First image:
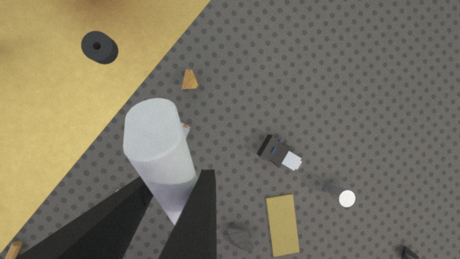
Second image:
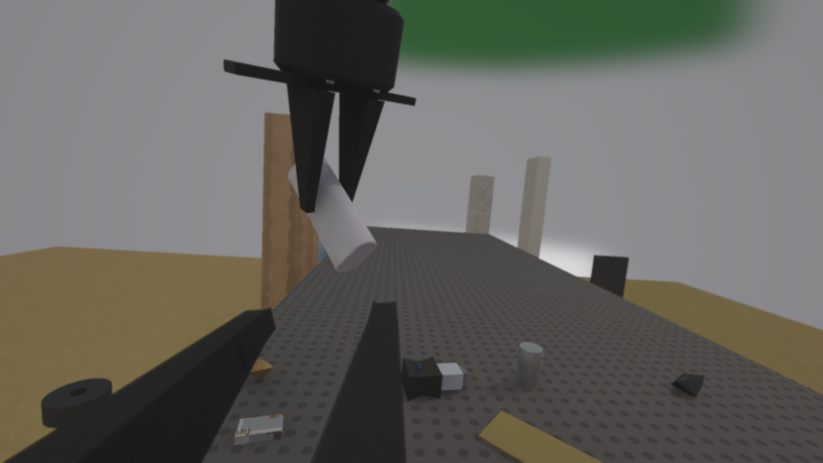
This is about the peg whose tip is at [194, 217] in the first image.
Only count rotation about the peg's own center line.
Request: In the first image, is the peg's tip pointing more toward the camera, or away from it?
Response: Away
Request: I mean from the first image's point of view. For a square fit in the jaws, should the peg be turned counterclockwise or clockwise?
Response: Clockwise
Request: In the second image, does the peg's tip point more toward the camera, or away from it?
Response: Toward
